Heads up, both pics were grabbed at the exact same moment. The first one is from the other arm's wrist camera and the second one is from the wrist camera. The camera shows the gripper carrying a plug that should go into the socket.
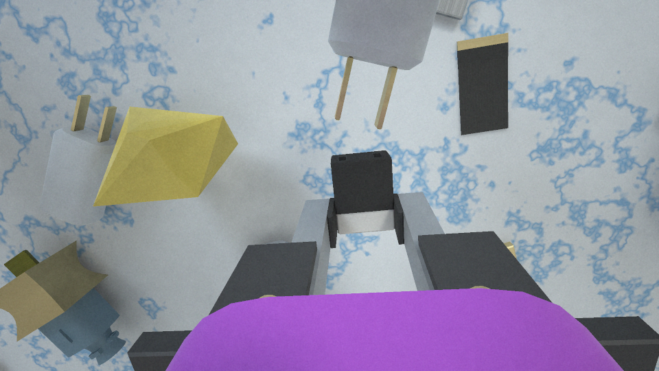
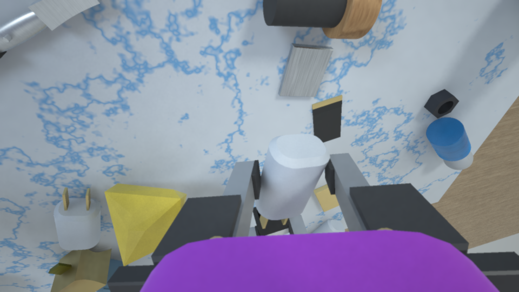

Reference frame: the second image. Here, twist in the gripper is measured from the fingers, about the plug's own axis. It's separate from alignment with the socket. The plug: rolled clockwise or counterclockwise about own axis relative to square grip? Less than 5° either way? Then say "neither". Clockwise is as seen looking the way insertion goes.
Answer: Counterclockwise
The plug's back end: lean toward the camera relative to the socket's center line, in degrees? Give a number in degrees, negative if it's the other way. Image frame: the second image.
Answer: 0
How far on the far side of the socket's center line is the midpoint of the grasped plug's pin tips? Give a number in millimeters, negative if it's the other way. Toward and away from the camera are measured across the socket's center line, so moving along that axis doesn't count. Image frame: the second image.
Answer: -15.2
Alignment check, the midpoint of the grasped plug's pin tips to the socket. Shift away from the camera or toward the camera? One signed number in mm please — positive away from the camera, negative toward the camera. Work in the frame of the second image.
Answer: 15.2
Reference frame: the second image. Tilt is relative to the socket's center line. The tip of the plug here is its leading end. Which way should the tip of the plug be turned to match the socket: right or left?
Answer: Right
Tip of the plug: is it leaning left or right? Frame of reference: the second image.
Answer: Left.
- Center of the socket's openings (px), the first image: (359, 156)
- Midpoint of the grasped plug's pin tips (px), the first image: (357, 123)
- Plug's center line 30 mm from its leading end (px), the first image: (382, 16)
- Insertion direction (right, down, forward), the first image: [0.10, 0.95, 0.29]
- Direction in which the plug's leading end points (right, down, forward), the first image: [-0.21, 0.93, 0.31]
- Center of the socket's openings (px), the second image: (268, 211)
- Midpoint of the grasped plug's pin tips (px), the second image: (272, 222)
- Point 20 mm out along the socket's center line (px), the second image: (265, 195)
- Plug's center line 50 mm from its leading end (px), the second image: (293, 166)
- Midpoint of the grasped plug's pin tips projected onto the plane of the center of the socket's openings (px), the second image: (274, 232)
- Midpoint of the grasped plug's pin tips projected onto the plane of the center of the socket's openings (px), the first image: (360, 166)
